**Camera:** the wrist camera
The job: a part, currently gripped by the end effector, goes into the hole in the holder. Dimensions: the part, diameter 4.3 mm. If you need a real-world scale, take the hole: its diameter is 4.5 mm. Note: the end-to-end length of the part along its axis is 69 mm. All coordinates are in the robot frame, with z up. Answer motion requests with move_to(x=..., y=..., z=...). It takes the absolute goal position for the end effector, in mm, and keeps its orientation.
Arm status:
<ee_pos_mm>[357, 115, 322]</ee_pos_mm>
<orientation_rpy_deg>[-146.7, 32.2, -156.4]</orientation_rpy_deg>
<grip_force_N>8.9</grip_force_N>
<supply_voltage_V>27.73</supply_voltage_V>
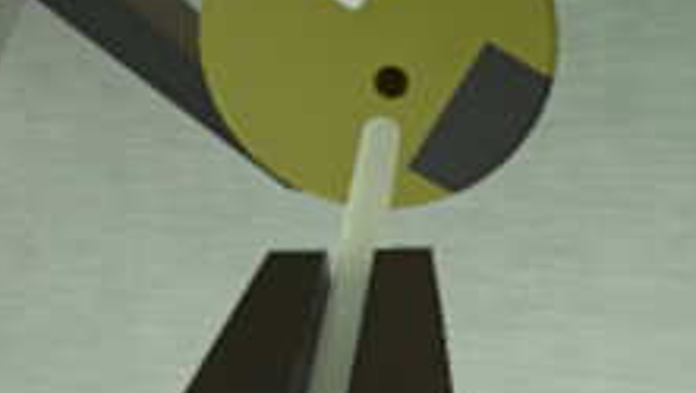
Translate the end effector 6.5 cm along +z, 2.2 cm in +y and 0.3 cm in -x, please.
move_to(x=354, y=137, z=387)
